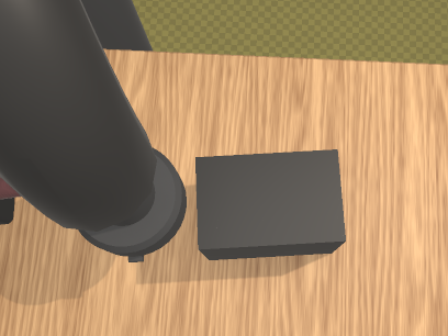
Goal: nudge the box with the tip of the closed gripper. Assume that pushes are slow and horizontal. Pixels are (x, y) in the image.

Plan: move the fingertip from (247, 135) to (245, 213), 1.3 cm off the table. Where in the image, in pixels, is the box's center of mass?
(268, 208)

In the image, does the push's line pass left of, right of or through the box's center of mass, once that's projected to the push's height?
Left of it

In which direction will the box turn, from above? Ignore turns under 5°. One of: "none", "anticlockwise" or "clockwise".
anticlockwise
